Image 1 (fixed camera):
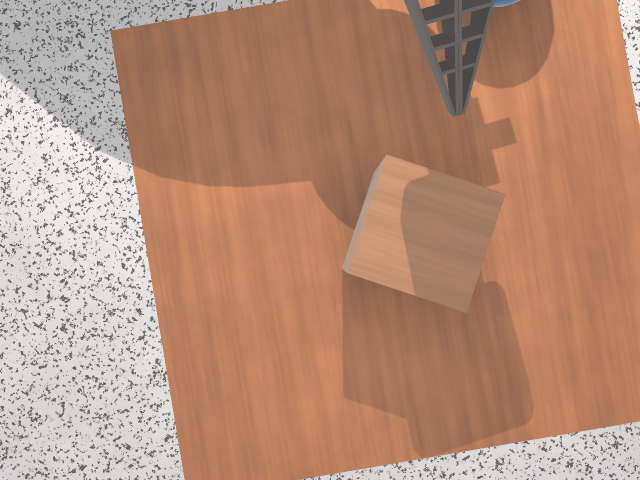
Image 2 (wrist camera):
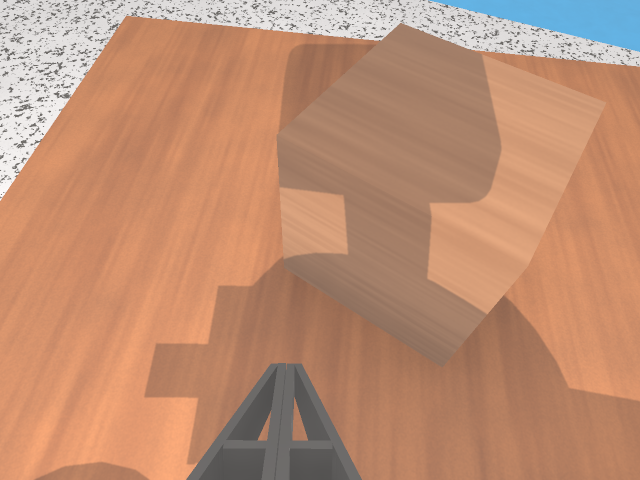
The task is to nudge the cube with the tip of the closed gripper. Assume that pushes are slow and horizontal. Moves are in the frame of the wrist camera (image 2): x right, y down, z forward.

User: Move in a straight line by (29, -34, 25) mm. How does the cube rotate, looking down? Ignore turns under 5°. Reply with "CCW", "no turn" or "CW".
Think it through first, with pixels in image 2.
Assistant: The push goes from (286, 378) to (395, 231).
In image 2, it goes mostly up.
The center of mass is at (421, 197). Projected to the push's height, it's at (426, 184).
The push's line passes through the center of mass.
Pushing up, through the center of mass, slides it with almost no turn.
Answer: no turn
